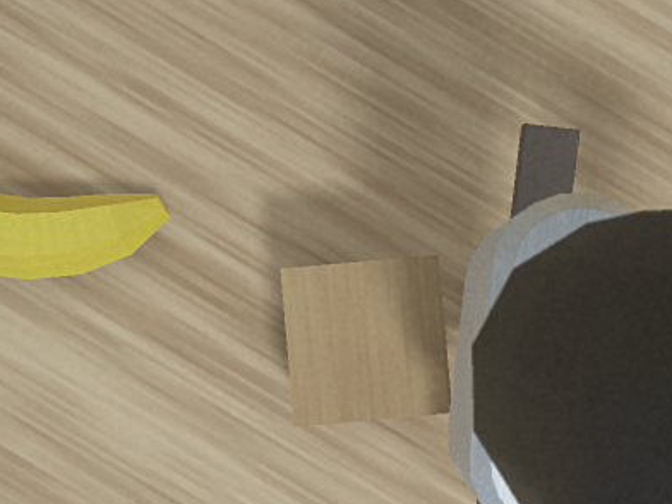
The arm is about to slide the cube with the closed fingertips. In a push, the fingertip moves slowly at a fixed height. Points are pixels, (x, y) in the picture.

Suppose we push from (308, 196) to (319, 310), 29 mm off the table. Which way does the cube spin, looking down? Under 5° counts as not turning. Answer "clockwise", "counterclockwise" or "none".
counterclockwise
